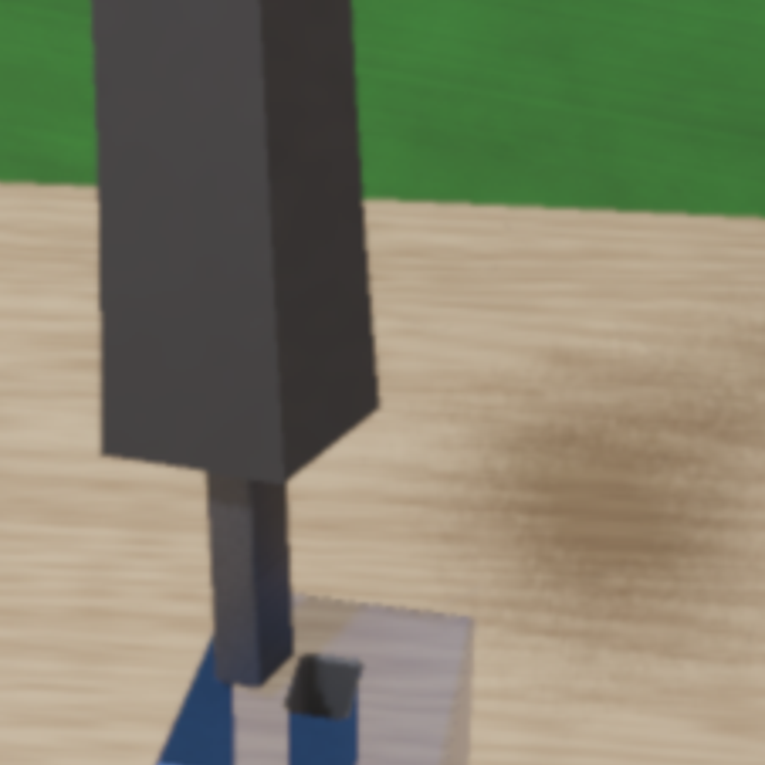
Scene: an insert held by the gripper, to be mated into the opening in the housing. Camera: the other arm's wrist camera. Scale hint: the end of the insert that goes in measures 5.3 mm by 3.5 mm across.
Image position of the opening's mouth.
(324, 685)

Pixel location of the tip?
(255, 667)

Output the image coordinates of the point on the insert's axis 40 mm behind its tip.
(228, 76)

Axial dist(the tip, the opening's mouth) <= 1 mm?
Yes

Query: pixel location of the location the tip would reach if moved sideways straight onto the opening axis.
(324, 677)

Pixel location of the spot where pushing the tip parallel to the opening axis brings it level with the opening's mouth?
(255, 676)

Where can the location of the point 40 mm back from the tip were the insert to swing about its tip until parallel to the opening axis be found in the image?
(249, 102)

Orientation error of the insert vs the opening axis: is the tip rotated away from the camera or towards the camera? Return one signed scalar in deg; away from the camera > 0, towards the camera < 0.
-10

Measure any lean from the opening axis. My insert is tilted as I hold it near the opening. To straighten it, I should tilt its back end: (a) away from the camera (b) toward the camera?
b

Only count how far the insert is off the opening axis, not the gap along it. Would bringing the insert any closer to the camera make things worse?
No

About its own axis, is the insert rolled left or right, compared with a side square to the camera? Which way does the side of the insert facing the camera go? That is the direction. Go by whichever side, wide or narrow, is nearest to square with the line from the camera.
Left

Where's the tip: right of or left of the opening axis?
Left

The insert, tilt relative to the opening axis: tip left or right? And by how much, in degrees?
Right, 2°

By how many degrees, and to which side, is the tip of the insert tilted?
2° to the right

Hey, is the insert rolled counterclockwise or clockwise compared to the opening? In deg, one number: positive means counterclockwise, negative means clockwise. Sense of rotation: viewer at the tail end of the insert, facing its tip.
-14

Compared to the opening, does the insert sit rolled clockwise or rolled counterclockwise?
Clockwise
